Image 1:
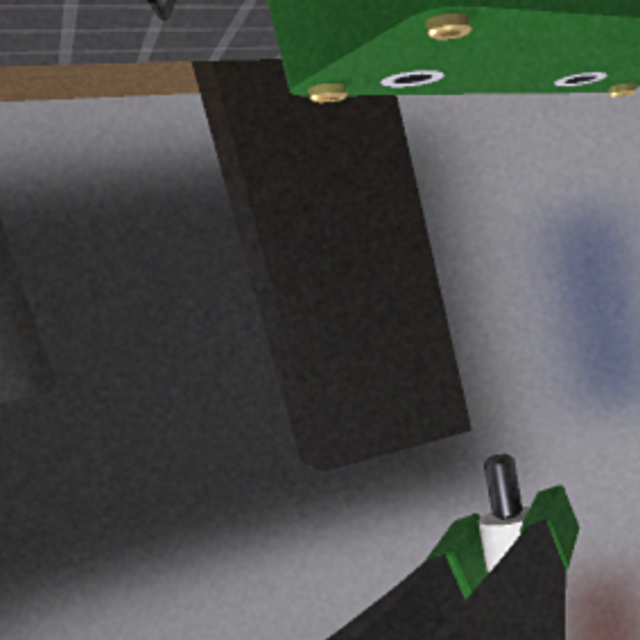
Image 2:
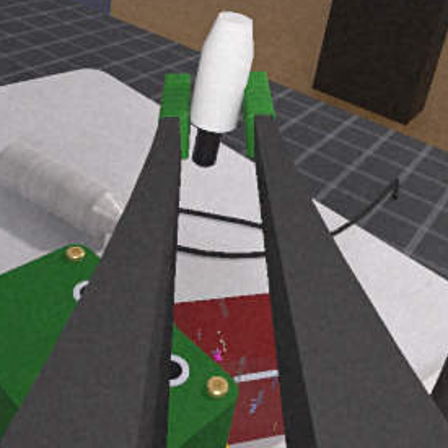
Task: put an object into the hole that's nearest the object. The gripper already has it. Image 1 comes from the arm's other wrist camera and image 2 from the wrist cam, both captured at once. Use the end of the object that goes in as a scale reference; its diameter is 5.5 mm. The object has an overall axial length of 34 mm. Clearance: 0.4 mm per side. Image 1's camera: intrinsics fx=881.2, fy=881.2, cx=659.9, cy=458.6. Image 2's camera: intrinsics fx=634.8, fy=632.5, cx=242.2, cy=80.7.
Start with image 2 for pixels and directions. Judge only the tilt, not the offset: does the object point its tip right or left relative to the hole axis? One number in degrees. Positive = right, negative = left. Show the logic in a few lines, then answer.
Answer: Tip at (202, 163)
30 mm back along its center line: (230, 38)
If it were straight, that would be at (223, 37)
The difference has a component of 7.5 px right
At about 4.93 px/mm, that's 7.5 / 4.93 = 1.5 mm
Its tail end leans asin(1.5 / 30) = 3° that way, so its tip points left
Answer: -3
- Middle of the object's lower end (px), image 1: (498, 456)
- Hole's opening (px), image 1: (412, 78)
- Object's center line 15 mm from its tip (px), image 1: (511, 537)
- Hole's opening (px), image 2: (170, 370)
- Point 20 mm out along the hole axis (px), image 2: (180, 311)
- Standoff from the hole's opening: 62.6 mm
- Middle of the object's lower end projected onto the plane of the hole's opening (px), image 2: (169, 367)
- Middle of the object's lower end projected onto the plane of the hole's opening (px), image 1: (415, 79)
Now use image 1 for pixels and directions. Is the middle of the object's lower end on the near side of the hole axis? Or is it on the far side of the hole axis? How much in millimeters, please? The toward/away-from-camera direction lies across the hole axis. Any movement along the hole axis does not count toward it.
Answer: Far side, 0.8 mm
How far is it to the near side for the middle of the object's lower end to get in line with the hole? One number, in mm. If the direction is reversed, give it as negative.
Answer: 0.8
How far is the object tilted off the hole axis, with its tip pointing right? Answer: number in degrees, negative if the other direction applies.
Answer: 3
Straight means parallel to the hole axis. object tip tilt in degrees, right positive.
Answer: 3
